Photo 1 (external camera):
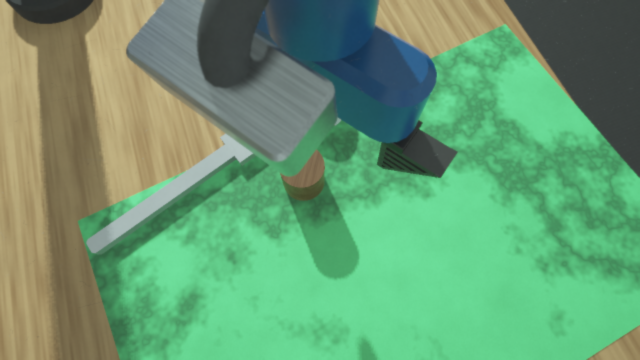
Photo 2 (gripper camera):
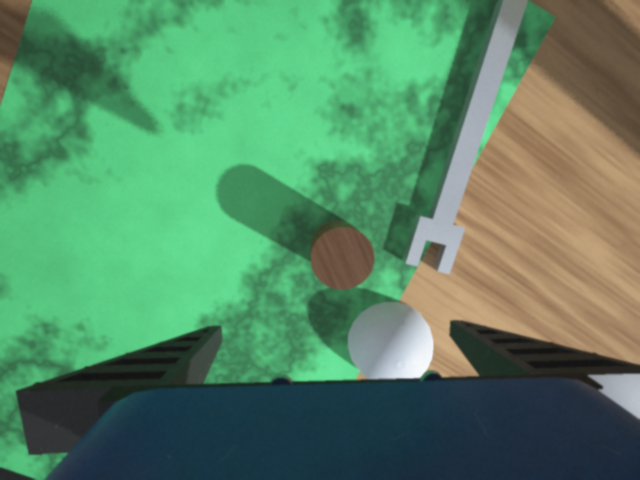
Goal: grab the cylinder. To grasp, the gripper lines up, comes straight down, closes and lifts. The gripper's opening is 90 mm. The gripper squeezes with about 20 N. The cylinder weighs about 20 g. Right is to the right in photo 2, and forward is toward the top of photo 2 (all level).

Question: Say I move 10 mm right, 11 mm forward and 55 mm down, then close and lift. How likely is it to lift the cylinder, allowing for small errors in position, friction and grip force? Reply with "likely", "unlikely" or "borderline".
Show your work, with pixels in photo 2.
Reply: Open fingertips: (267, 267) and (424, 264)
Their height above the table: 30 mm
Way in: clear.
The fingers overlap it by 4 mm from their tips.
Width at the pads: 34 mm
Once gripped, the pads press on it about 5° from head-on.
Weight: about 20 g
Center of mass: (339, 252), 5 mm horizontally from the middle of where it's gripped
The pads can hold that.
Answer: likely

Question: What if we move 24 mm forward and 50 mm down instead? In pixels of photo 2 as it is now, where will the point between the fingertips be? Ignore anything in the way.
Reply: (329, 246)

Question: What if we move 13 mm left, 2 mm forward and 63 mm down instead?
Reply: (306, 277)
